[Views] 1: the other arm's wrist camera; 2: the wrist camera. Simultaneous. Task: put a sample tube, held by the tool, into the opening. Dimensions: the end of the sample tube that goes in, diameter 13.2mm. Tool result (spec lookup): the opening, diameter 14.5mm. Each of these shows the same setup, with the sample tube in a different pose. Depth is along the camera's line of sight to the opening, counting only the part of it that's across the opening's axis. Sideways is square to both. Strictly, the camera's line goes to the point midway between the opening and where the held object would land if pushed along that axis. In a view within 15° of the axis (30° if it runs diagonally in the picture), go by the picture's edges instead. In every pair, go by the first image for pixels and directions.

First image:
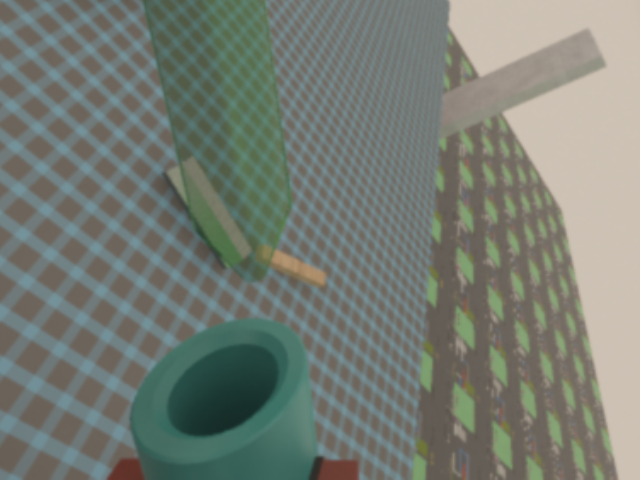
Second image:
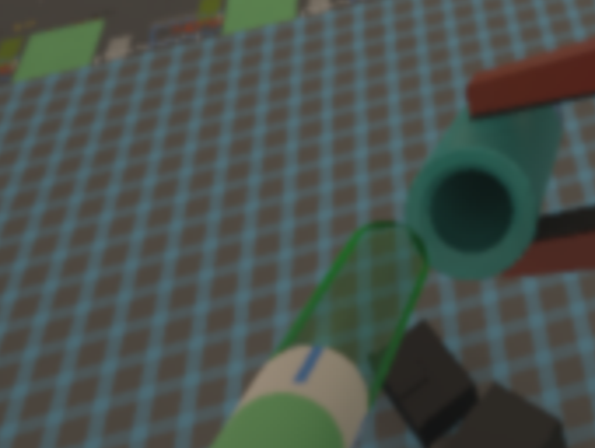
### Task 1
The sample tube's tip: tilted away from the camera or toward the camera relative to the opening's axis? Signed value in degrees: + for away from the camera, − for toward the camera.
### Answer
+2

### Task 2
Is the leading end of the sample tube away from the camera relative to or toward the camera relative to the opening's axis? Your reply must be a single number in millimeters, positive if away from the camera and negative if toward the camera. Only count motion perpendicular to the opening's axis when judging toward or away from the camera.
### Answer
+6.9

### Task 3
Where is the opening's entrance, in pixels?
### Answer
(223, 378)

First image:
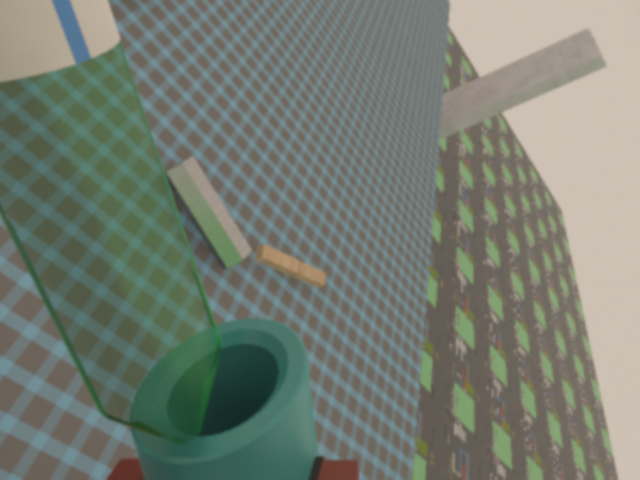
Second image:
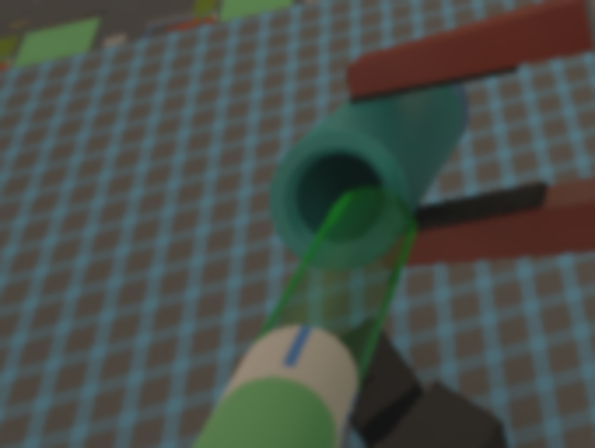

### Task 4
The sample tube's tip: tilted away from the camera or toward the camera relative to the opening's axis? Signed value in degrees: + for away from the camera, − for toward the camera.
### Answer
0

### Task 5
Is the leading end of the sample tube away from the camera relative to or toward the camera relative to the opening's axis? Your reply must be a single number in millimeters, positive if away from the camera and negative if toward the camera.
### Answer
-5.8

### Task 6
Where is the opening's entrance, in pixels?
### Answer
(223, 378)

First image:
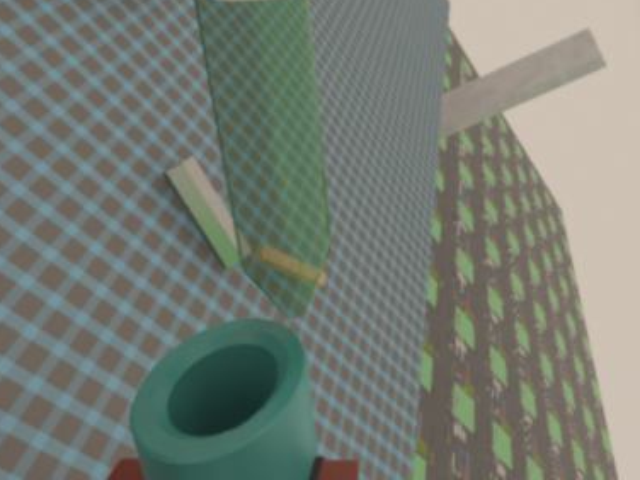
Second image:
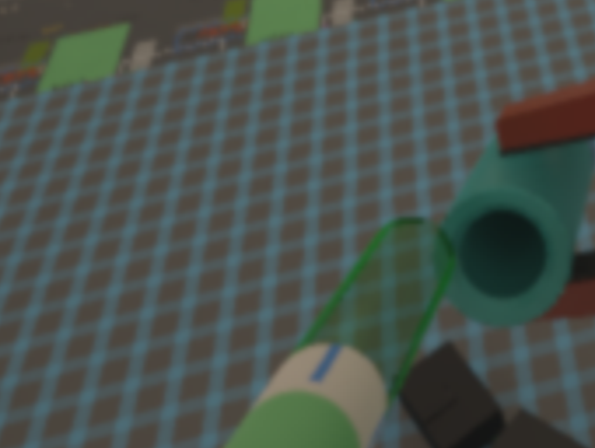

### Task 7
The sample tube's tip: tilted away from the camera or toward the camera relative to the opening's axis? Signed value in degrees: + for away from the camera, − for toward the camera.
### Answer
+1

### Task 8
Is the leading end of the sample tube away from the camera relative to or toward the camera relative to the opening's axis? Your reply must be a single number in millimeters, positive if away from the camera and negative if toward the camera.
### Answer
+5.8

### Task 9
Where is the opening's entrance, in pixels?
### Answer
(223, 378)

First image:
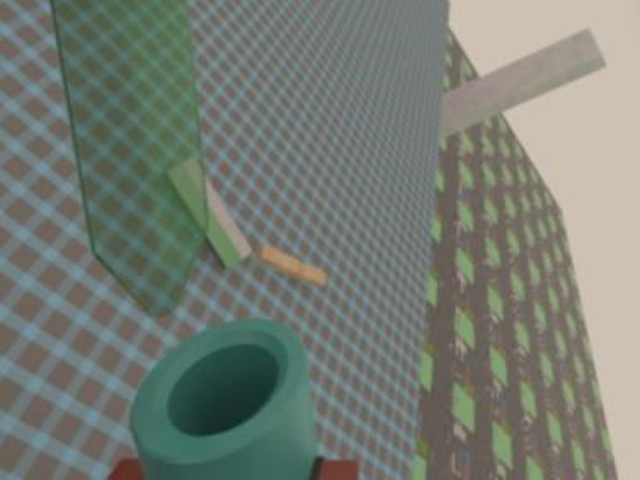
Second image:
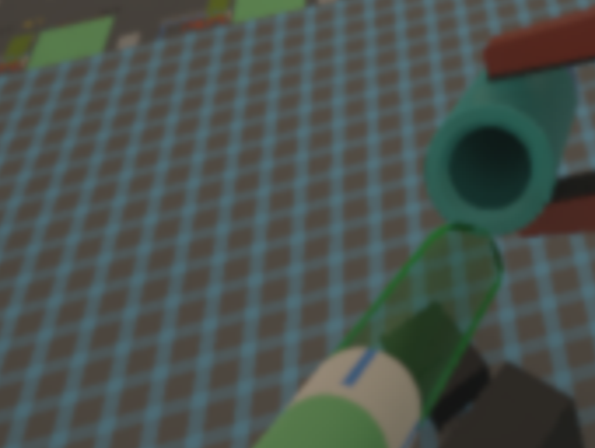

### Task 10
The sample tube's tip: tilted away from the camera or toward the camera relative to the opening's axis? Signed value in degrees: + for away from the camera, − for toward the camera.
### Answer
-3

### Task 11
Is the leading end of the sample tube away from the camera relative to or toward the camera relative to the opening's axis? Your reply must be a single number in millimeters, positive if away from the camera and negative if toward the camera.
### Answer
+4.6

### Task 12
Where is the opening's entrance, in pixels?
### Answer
(223, 378)

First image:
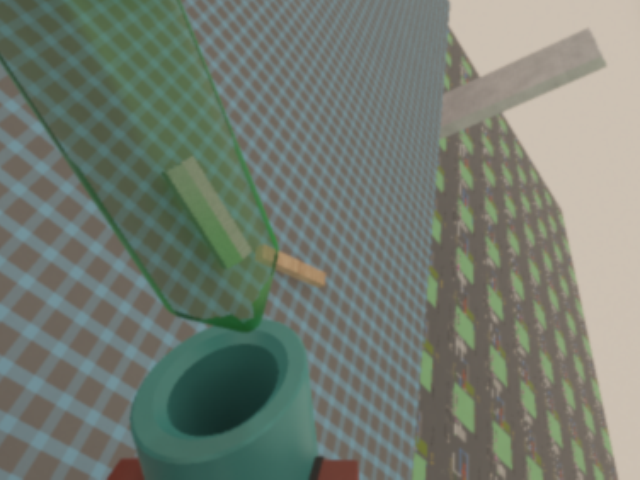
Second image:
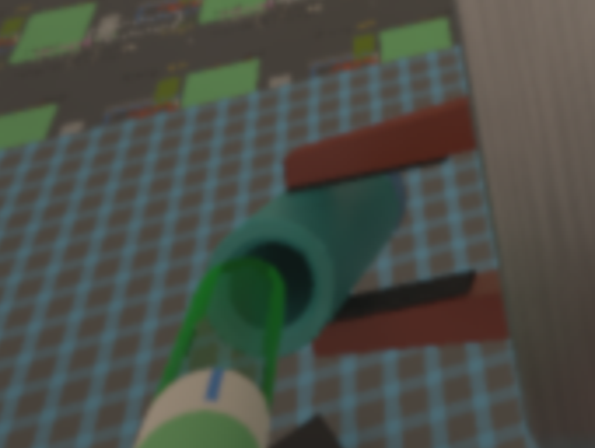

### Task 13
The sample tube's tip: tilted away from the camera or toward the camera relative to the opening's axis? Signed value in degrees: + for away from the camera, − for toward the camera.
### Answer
+12

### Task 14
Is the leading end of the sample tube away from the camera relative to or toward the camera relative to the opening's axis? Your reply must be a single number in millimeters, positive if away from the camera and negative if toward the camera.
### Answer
-4.3

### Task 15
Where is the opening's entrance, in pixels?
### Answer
(223, 378)

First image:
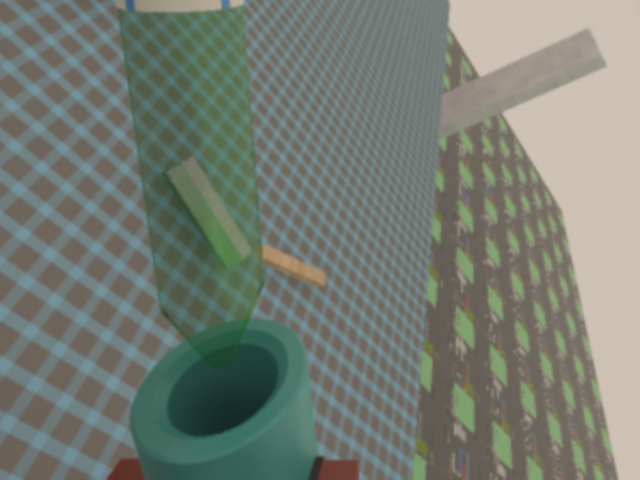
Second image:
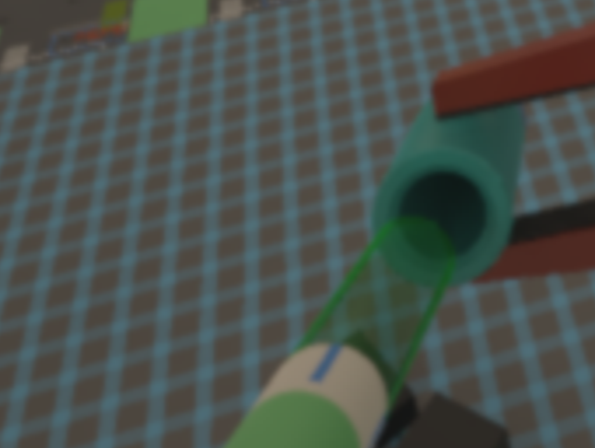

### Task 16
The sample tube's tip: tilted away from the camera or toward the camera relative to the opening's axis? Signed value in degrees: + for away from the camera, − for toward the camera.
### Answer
-4

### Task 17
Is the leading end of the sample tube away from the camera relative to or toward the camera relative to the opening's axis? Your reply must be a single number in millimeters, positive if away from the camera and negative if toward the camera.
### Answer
+2.4

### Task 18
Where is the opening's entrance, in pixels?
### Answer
(223, 378)
